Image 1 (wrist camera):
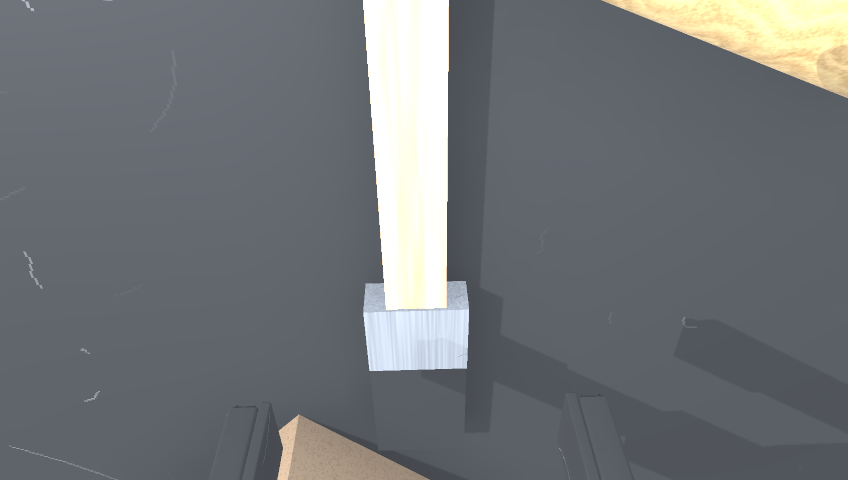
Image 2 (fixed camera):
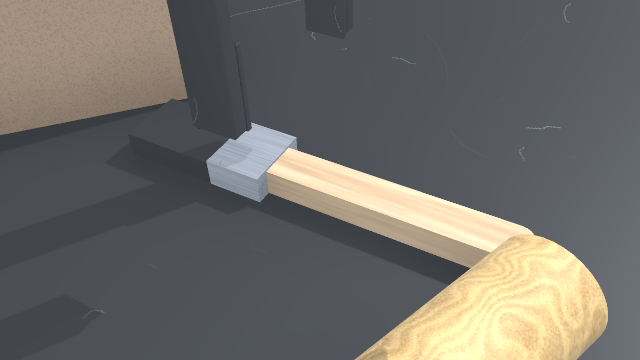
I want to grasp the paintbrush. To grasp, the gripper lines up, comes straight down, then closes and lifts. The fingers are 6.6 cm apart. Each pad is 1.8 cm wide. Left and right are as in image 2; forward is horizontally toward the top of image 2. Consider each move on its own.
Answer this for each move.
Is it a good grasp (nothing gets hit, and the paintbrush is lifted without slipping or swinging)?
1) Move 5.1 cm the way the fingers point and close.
Yes
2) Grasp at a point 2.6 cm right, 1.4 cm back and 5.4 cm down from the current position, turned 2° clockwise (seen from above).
Yes
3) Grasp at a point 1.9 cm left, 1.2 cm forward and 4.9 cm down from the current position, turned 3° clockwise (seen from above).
Yes
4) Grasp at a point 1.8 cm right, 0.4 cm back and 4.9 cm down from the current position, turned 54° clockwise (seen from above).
No
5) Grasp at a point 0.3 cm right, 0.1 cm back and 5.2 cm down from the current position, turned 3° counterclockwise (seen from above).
Yes
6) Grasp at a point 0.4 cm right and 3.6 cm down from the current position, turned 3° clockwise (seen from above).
No
